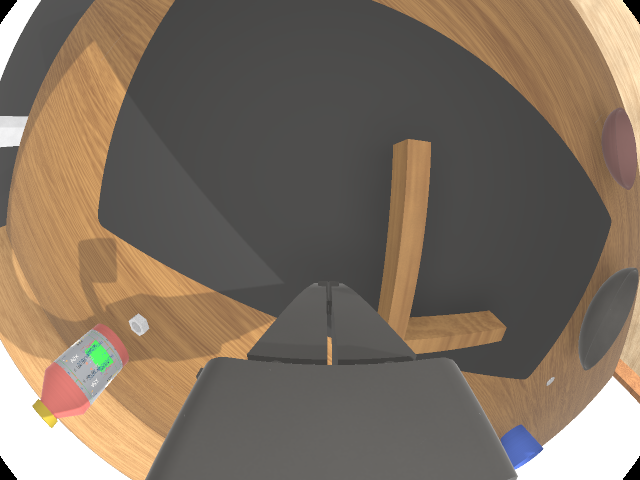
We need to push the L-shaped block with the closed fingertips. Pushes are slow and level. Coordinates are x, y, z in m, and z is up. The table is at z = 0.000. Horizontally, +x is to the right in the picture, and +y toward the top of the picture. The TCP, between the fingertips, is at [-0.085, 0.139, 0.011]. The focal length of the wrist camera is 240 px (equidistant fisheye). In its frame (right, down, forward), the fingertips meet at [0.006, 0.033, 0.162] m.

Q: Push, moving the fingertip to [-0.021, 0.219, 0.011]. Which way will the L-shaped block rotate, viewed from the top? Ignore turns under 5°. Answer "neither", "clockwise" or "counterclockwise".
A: clockwise

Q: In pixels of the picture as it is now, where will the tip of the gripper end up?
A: [428, 170]
